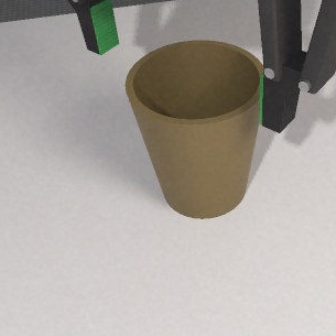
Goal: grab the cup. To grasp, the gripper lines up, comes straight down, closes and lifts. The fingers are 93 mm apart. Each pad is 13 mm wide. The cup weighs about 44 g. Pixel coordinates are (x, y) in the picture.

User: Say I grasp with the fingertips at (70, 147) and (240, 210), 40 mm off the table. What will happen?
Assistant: It slips out as the fingers close.
